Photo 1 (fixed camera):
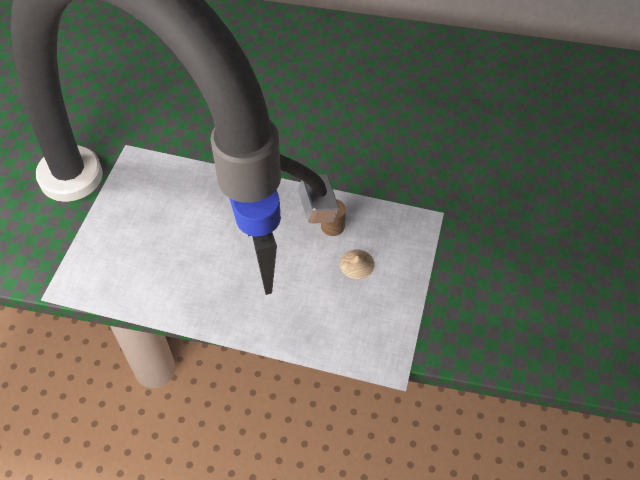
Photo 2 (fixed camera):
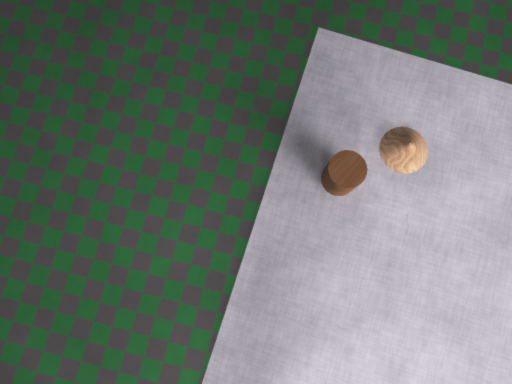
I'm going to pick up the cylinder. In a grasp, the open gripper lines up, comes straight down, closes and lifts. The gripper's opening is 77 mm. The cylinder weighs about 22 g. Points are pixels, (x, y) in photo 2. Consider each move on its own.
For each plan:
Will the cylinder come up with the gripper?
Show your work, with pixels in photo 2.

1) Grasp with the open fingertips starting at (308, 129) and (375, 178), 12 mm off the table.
Way in: clear.
The fingers overlap it by 29 mm from their tips.
They only catch its edge, so the first finger pushes it aside.
Answer: No

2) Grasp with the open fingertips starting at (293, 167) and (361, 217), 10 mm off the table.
Way in: clear.
The fingers overlap it by 31 mm from their tips.
They only catch its edge, so the first finger pushes it aside.
Answer: No

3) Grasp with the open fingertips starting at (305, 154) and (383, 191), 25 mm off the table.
Way in: clear.
The fingers overlap it by 16 mm from their tips.
Width at the pads: 33 mm
Once gripped, the pads press on it head-on.
Weight: about 22 g
Center of mass: (342, 174), 0 mm horizontally from the middle of where it's gripped
The pads can hold that.
Answer: Yes

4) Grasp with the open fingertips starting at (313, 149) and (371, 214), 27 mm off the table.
Way in: clear.
The fingers overlap it by 13 mm from their tips.
Width at the pads: 32 mm
Once gripped, the pads press on it about 10° from head-on.
Weight: about 22 g
Center of mass: (342, 174), 7 mm horizontally from the middle of where it's gripped
The pads can hold that.
Answer: Yes

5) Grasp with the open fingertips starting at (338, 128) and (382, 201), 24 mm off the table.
Way in: clear.
The fingers overlap it by 17 mm from their tips.
They only catch its edge, so the first finger pushes it aside.
Answer: No
